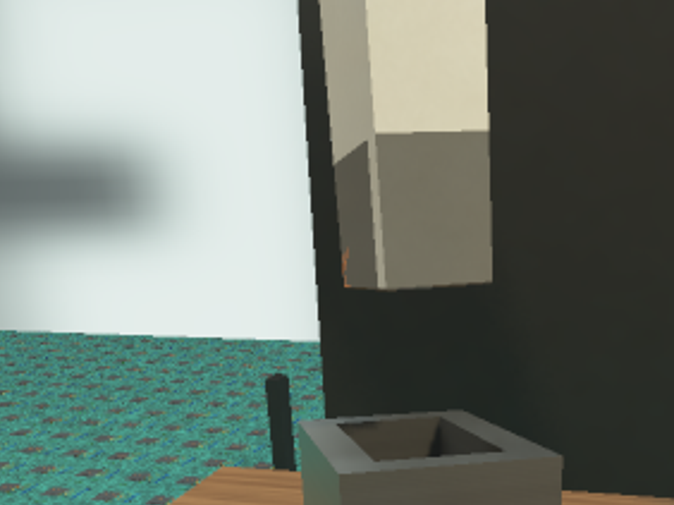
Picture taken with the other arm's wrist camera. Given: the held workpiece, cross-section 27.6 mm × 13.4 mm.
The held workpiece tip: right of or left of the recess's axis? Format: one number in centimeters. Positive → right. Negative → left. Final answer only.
+0.05
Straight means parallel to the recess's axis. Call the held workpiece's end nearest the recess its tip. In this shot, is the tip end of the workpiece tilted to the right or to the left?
It's tilted to the right.
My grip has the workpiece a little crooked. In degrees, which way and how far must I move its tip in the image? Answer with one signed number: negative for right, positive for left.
1.9°
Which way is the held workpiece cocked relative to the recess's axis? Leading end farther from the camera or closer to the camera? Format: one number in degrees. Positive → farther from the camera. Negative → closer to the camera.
+1.1
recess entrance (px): (412, 436)
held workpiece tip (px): (411, 286)
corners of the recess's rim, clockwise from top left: (335, 423), (440, 416), (506, 451), (374, 461)
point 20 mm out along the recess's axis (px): (407, 292)
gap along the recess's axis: 2.08 cm
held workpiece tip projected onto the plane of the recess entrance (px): (415, 439)
